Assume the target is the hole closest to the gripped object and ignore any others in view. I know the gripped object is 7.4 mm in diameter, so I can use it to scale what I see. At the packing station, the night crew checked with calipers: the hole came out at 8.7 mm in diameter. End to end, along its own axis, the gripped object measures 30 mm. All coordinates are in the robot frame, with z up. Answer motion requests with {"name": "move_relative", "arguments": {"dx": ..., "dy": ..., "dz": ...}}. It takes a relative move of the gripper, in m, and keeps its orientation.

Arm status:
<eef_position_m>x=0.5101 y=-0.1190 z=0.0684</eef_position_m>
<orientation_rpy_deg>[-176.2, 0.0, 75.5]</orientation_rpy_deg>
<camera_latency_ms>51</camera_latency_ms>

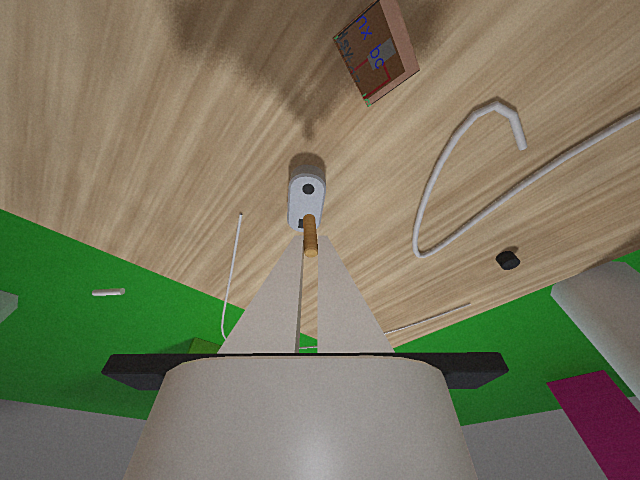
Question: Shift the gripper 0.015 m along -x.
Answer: {"name": "move_relative", "arguments": {"dx": -0.0150, "dy": 0.0000, "dz": 0.0000}}
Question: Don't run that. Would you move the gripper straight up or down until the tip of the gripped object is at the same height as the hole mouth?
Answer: {"name": "move_relative", "arguments": {"dx": 0.0000, "dy": 0.0000, "dz": -0.0334}}
